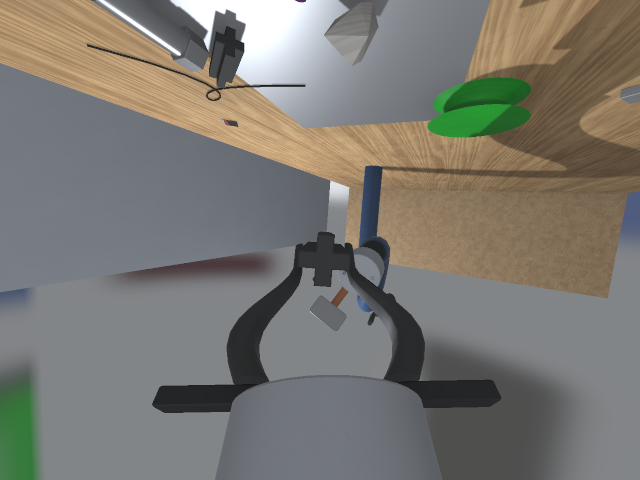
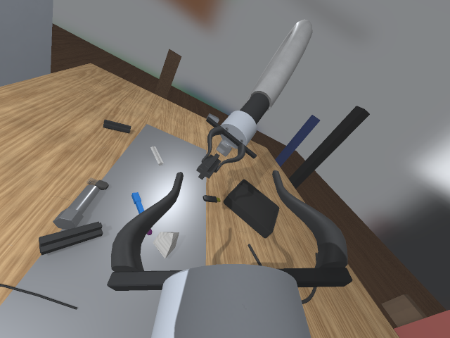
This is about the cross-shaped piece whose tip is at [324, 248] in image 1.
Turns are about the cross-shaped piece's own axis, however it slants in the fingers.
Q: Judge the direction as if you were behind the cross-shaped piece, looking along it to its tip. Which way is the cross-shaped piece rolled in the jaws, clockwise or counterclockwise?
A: Clockwise
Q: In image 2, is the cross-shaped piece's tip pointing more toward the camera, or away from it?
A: Toward
